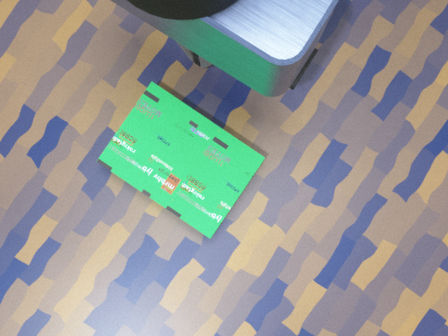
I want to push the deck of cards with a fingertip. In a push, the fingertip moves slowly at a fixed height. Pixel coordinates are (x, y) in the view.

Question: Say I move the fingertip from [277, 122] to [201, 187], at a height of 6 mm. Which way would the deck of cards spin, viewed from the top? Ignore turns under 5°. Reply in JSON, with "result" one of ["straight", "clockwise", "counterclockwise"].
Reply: {"result": "clockwise"}
